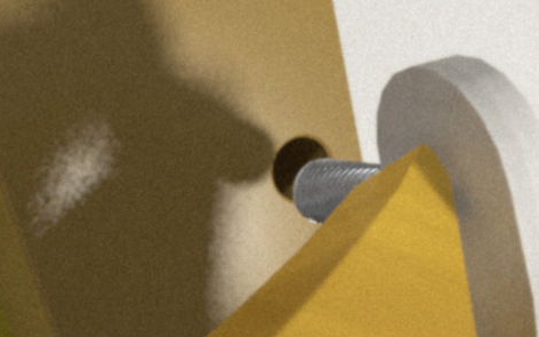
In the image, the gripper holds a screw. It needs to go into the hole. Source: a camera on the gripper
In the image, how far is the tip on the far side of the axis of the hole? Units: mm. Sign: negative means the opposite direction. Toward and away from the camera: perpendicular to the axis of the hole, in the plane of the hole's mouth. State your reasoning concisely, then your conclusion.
Tip at (322, 190), hole at (303, 169)
Gap along the axis ≈ 10.7 mm
Pushed straight in, it lands at (276, 177)
Its miss has a component of 23.8 px closer to the camera
Scale that way ≈ 6.69 px/mm
Offset = 23.8 / 6.69 = 3.6 mm
Final answer: -3.6
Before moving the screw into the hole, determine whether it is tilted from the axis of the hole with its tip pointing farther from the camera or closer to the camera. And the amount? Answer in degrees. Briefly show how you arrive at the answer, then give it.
If it were straight, the screw would be seen about 35° from end-on
It's seen about 24° from end-on
Its rear end leans 35 - 24 = 11° closer to the camera, so its tip points farther from the camera
Final answer: 11° farther
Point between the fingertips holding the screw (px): (474, 202)
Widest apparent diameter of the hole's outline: 65 px
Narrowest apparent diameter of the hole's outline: 56 px
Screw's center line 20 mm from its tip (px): (407, 207)
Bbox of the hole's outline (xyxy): [273, 137, 331, 201]
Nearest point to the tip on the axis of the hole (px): (350, 181)
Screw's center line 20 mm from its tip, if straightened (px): (433, 221)
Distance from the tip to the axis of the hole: 4.0 mm
